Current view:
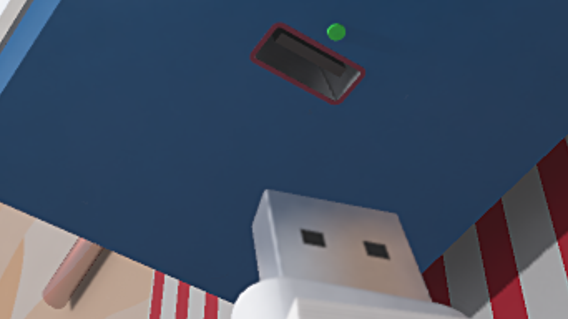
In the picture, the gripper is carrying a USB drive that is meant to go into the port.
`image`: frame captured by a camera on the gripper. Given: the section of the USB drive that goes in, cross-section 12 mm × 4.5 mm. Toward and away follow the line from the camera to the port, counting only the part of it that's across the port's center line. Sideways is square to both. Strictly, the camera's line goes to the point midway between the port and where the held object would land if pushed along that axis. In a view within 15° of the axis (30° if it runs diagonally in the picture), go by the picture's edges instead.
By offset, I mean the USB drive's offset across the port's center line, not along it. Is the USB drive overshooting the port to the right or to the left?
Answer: left

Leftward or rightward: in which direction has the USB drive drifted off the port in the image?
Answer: Leftward

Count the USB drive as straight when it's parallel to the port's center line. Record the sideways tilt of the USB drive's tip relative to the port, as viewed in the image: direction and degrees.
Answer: Right, 3°

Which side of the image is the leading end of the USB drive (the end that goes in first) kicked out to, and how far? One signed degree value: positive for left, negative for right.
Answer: -3°

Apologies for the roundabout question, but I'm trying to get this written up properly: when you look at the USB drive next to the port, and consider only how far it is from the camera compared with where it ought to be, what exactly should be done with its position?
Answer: Move it farther from the camera

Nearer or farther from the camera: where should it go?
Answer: farther

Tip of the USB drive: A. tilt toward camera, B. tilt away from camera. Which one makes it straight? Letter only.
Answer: A

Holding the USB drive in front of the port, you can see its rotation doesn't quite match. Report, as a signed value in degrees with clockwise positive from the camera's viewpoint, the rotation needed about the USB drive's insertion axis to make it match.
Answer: +20 degrees

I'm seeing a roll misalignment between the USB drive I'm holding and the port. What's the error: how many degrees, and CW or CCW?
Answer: 20° CCW

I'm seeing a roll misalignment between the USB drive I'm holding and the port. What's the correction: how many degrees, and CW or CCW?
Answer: 20° CW
